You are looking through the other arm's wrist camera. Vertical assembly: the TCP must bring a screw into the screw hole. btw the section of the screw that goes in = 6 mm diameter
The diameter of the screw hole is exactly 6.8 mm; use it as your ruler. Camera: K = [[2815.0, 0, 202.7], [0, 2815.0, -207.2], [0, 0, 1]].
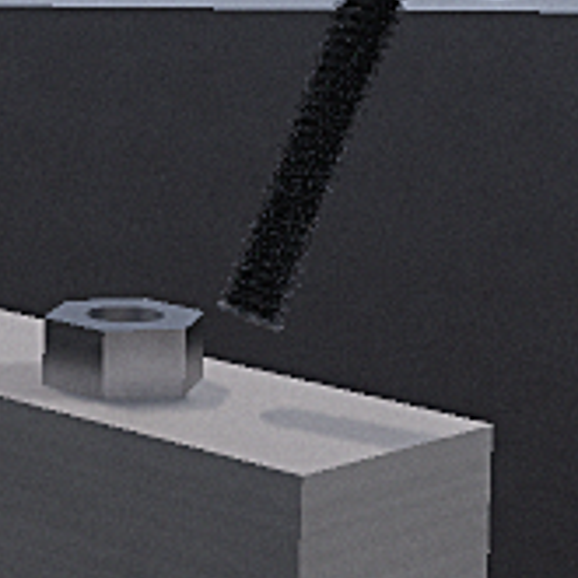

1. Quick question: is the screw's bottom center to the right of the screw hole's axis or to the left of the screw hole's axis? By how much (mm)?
Right, 10 mm
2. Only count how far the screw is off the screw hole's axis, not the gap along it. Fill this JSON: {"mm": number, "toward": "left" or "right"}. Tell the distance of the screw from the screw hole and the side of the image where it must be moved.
{"mm": 10, "toward": "left"}
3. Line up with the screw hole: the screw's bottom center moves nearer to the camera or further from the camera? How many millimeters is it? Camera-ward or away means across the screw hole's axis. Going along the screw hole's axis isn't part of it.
Further, 6 mm
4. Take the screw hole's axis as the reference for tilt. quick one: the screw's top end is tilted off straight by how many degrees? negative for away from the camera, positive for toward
-9°
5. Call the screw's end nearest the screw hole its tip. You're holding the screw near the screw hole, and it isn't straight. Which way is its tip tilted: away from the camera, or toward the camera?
toward
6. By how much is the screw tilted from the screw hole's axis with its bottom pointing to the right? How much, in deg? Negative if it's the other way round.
-20
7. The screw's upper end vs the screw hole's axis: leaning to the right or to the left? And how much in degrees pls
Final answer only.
Right, 20°
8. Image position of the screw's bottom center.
(247, 318)
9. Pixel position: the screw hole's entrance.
(124, 314)
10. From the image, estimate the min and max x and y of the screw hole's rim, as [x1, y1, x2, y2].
[85, 306, 164, 322]
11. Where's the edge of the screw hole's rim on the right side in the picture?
(164, 315)
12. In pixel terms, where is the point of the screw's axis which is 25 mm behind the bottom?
(356, 39)
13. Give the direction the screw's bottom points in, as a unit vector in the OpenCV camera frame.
[-0.37, 0.92, -0.12]
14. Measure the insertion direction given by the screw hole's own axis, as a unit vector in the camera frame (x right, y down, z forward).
[-0.03, 1.00, 0.02]
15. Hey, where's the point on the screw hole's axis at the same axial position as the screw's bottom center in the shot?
(125, 301)
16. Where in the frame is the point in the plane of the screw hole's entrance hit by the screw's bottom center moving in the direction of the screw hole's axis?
(247, 332)
